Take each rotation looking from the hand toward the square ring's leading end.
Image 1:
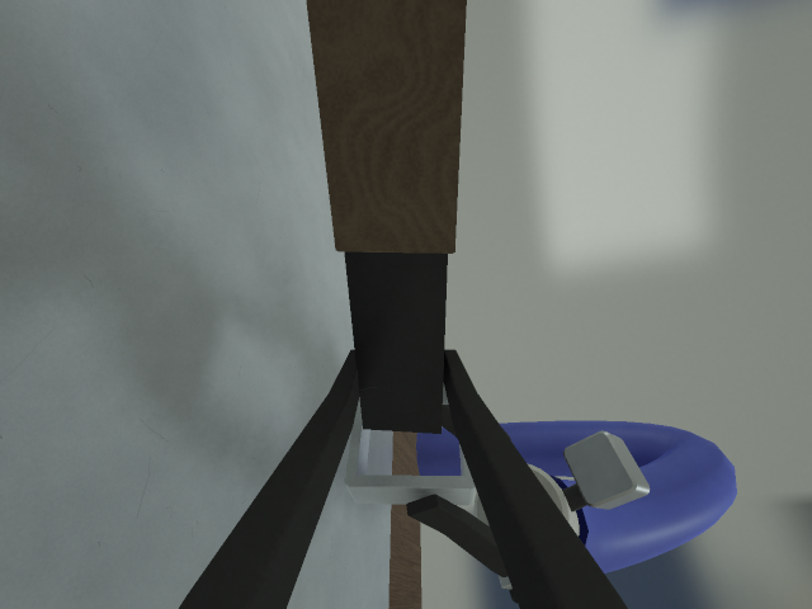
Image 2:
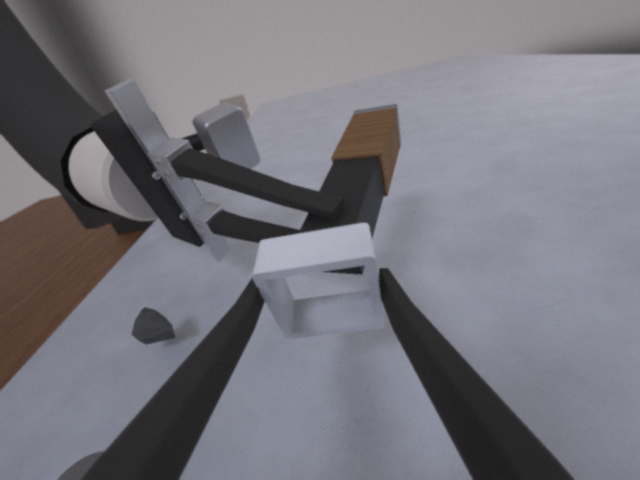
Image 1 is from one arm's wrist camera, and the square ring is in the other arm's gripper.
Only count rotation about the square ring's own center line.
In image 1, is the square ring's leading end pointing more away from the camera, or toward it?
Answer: Toward
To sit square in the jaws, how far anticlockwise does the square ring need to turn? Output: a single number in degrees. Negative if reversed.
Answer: -12
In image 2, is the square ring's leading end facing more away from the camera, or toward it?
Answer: Away
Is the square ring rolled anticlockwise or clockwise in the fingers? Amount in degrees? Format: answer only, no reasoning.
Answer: Anticlockwise, 12 deg
